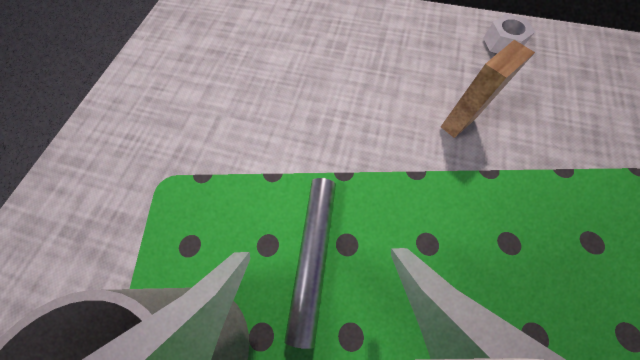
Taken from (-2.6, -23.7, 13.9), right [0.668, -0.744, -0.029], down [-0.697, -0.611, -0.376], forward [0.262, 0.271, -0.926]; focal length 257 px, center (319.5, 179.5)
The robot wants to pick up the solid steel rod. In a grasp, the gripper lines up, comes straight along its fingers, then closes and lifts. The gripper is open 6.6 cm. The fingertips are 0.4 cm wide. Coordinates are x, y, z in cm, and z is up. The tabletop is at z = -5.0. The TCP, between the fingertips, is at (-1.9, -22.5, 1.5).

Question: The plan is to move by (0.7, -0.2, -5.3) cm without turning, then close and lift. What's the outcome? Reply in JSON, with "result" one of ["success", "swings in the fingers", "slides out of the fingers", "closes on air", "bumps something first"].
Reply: {"result": "success"}
